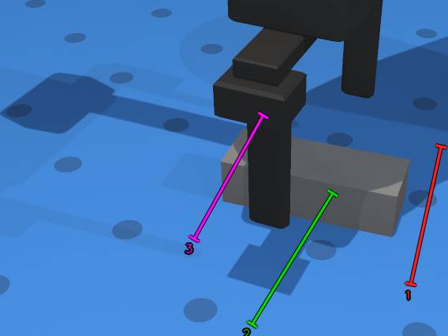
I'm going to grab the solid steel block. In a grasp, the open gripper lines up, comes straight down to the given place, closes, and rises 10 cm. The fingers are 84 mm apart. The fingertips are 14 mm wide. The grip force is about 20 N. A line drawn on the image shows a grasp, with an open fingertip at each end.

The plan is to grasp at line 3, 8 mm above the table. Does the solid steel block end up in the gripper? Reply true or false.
true
